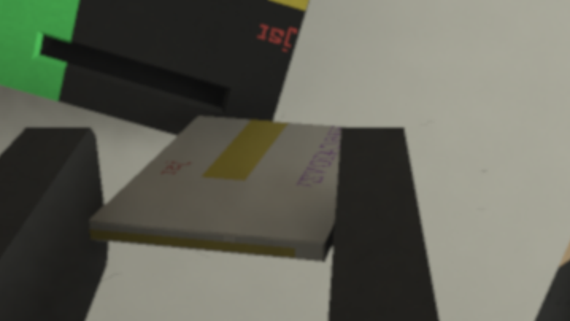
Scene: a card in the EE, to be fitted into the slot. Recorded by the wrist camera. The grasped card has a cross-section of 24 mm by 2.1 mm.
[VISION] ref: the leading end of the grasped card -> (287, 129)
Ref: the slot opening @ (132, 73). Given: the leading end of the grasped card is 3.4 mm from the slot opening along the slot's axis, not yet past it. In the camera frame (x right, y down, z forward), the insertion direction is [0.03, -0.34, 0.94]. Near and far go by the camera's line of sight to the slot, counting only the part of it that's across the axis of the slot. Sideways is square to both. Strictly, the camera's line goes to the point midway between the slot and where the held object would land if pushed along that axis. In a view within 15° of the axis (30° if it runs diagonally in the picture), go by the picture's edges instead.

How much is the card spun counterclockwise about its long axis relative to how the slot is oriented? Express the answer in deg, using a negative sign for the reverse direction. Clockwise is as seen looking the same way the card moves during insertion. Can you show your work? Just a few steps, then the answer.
Across its leading end, its midline runs from (199, 123) to (378, 136)
Matched to the slot, that would run from (202, 98) to (374, 161)
So it's rolled about 17° counterclockwise
Answer: 17
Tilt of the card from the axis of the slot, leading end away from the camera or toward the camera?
away
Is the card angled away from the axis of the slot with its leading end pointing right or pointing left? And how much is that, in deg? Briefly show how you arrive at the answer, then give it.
Leading end at (287, 129)
30 mm back along its center line: (210, 232)
If it were straight, that would be at (250, 262)
The difference has a component of 48.9 px left
At about 10.01 px/mm, that's 48.9 / 10.01 = 4.9 mm
Its rear end leans asin(4.9 / 30) = 9° that way, so its leading end points right
Answer: right, 9 degrees
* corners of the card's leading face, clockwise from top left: (199, 115), (378, 128), (378, 143), (199, 130)
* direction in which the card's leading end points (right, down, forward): [0.16, -0.24, 0.96]
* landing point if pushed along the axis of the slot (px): (290, 118)
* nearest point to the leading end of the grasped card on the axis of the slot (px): (124, 83)
